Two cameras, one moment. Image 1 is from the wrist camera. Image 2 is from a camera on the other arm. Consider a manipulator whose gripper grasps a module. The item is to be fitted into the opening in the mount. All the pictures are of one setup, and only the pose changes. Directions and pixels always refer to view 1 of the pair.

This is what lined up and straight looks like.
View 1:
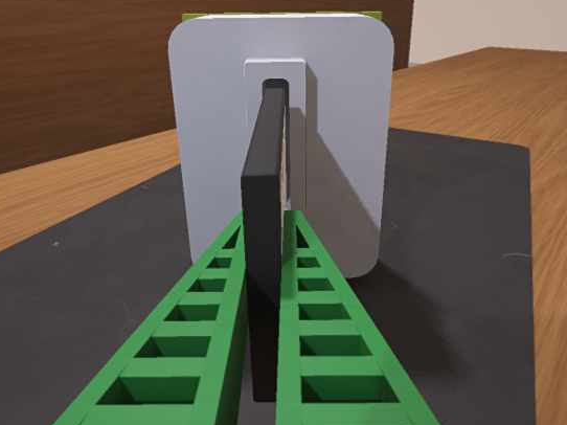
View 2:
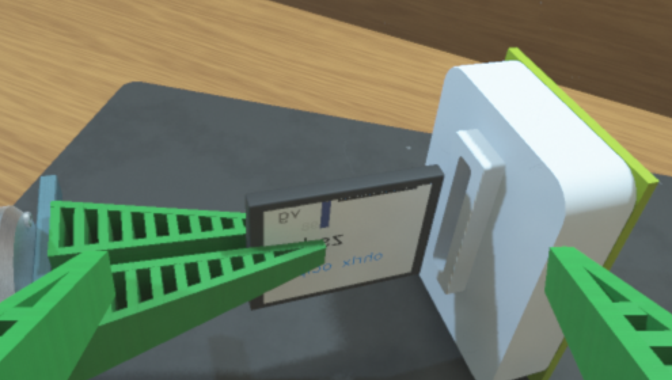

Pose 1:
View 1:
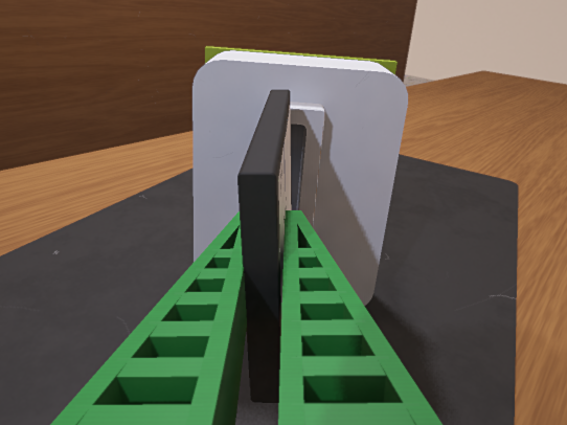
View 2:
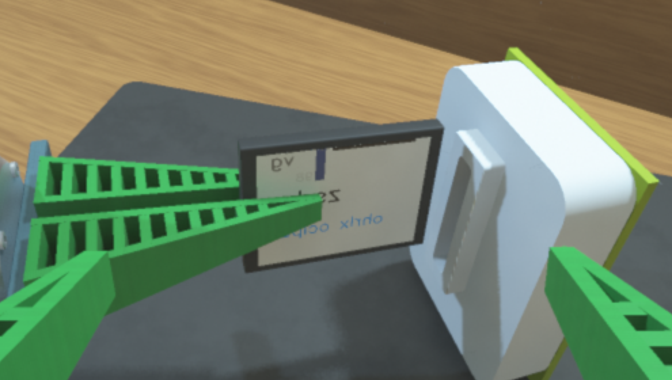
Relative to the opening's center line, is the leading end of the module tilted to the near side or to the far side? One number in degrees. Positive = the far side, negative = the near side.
0

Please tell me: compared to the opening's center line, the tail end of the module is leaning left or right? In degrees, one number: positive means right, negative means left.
-2

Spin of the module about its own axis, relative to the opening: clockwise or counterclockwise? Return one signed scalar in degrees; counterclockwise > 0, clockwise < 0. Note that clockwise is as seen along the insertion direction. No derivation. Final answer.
5

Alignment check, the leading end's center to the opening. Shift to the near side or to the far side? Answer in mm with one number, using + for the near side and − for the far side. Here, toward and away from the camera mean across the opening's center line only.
-17

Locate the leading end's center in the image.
(281, 164)

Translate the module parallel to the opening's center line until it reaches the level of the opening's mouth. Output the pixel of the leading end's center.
(282, 154)

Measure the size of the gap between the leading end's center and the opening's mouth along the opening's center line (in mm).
11 mm
